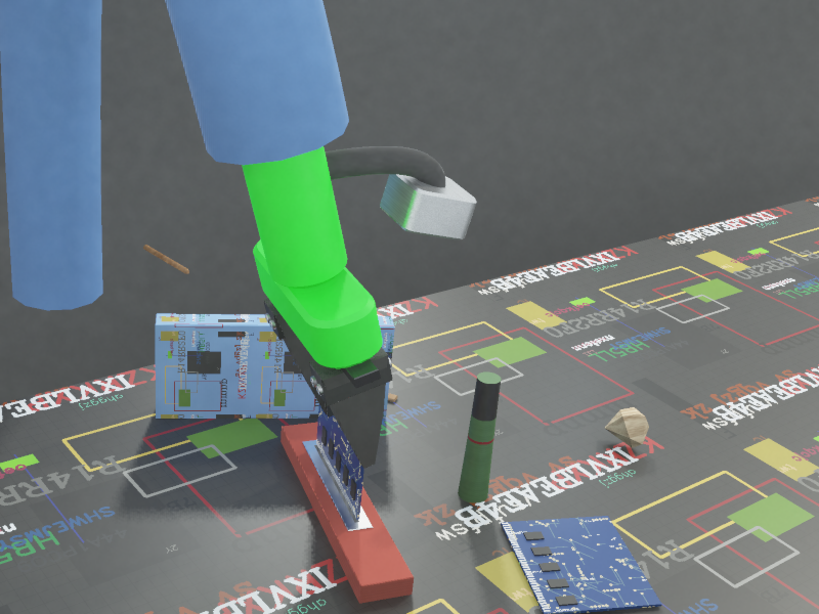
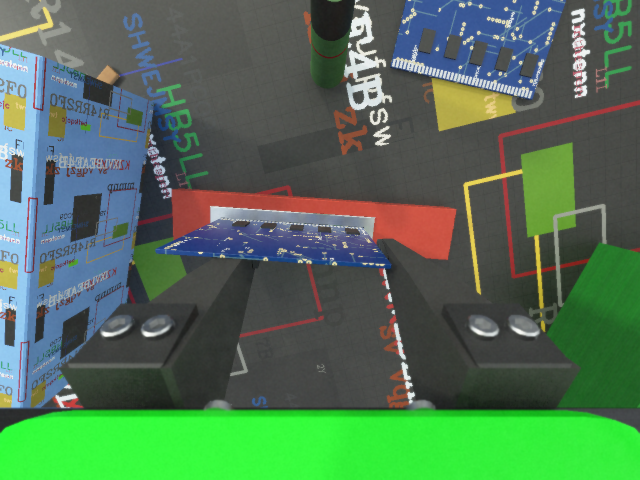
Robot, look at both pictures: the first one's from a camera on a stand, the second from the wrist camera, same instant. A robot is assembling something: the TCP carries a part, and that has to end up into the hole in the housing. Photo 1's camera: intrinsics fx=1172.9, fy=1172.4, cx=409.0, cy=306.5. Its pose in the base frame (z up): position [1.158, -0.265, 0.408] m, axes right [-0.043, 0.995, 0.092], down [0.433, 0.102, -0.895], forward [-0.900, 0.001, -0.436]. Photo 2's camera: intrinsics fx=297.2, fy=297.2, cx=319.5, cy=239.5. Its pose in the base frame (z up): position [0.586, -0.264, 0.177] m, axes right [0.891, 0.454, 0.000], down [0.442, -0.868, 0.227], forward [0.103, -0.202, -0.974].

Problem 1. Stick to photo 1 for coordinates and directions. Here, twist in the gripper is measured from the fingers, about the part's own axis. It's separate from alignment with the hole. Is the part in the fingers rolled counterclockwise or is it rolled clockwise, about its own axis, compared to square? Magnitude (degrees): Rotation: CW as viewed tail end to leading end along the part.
clockwise, 4 deg

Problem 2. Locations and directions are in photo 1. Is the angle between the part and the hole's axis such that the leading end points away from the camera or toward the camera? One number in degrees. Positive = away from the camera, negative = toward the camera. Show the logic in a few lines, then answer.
Leading end at (336, 480)
30 mm back along its center line: (340, 436)
If it were straight, that would be at (340, 436)
The difference has a component of 0.0 px away from the camera
At about 0.94 px/mm, that's 0.0 / 0.94 = 0.0 mm
Its tail end leans asin(0.0 / 30) = 0° that way
Final answer: 0
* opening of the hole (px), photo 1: (335, 481)
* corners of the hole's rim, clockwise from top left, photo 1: (314, 445), (318, 445), (359, 521), (354, 522)
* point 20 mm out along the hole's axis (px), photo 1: (338, 453)
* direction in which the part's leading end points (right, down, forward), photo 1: [-0.09, 0.90, 0.44]
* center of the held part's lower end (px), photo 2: (292, 224)
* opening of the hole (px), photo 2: (292, 224)
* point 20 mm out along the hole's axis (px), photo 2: (288, 231)
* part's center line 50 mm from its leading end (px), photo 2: (280, 246)
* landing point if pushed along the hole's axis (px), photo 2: (292, 223)
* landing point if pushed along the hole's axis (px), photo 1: (336, 481)
